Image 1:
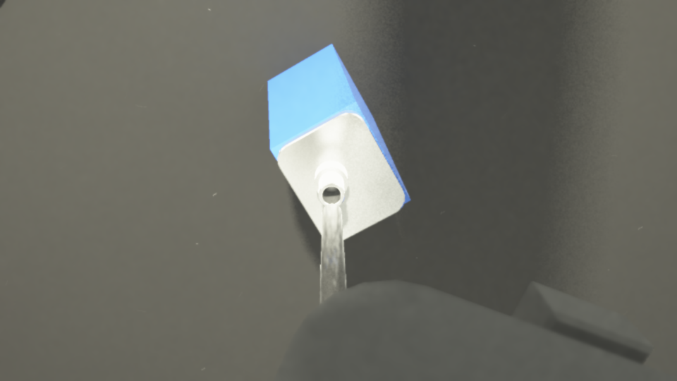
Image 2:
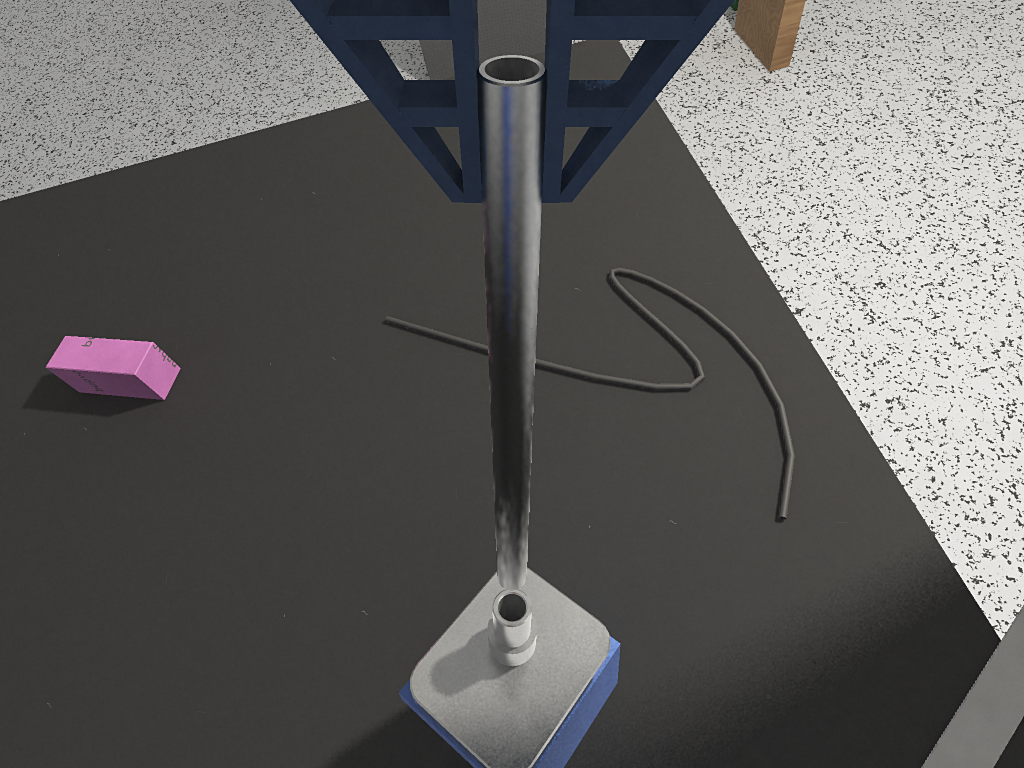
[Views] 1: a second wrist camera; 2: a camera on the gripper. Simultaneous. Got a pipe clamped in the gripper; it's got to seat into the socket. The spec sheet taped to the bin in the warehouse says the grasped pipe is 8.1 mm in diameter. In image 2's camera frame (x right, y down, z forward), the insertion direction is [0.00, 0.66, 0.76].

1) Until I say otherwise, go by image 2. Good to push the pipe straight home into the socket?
Yes. It's lined up and straight, so slide it straight in.
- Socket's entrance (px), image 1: (331, 195)
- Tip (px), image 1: (331, 212)
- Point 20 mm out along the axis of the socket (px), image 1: (331, 211)
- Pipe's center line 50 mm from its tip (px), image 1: (332, 267)
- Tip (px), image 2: (511, 576)
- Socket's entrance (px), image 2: (512, 606)
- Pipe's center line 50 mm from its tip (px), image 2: (511, 476)
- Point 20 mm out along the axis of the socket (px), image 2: (512, 578)
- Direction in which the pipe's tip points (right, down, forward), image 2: [0.00, 0.66, 0.75]
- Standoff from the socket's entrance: 21.3 mm
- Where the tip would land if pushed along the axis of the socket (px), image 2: (512, 606)
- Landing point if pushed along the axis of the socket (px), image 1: (331, 195)
